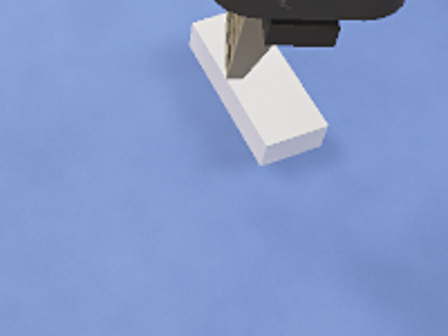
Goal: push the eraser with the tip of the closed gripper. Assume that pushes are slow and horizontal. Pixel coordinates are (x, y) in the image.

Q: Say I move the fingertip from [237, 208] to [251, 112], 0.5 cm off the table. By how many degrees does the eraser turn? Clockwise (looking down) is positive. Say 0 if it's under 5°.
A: -15
